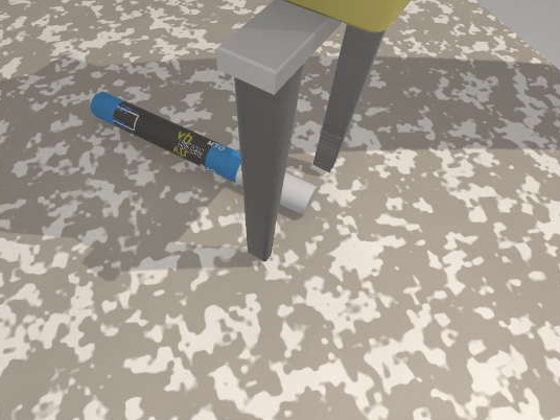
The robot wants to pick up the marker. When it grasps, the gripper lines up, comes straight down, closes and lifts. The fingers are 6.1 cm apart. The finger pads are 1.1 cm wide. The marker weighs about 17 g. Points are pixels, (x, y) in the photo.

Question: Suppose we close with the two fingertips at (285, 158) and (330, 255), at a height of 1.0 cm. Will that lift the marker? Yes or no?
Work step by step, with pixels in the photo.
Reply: Way in: clear.
The fingers overlap it by 0.7 cm from their tips.
They meet a corner or a slope.
That's too steep for friction to hold.
Answer: No
